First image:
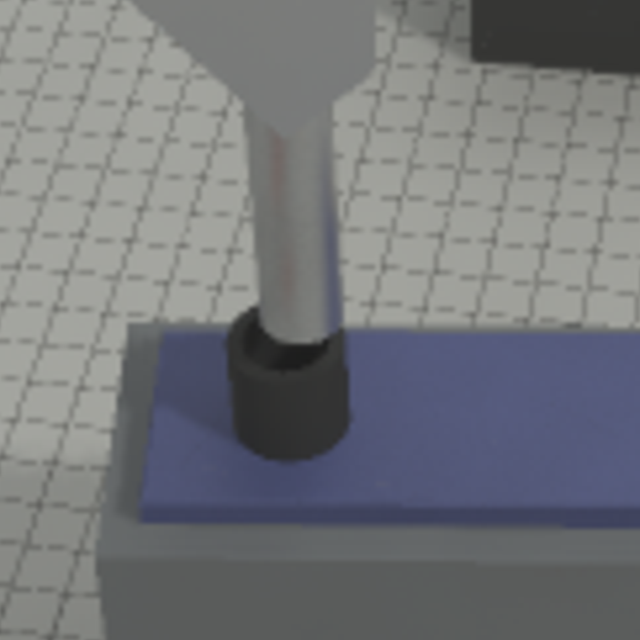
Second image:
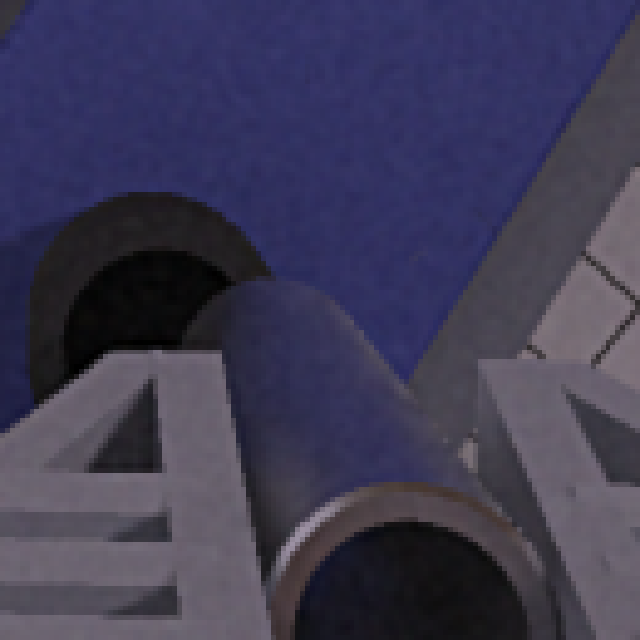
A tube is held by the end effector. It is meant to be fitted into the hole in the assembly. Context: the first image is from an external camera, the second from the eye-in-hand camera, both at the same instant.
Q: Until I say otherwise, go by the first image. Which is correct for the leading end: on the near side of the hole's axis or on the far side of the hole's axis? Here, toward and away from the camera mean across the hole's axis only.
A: Near side

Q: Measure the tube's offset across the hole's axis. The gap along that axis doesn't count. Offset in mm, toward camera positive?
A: 4.8 mm

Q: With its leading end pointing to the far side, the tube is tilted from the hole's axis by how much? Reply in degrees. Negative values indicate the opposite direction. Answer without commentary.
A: 0

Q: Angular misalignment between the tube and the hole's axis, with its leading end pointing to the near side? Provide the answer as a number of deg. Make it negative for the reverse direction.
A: 0
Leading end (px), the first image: (302,313)
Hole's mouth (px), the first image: (285,340)
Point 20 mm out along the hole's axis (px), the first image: (276,216)
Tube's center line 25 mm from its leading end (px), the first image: (290,154)
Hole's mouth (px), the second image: (161,352)
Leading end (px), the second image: (274,380)
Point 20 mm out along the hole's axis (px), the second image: (178,407)
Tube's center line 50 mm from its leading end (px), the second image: (375,574)
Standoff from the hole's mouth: 0.0088 m
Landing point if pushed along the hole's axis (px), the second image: (262,357)
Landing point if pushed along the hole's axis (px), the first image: (306,367)

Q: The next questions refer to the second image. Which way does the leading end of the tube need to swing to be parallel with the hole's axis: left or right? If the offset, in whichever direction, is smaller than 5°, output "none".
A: none
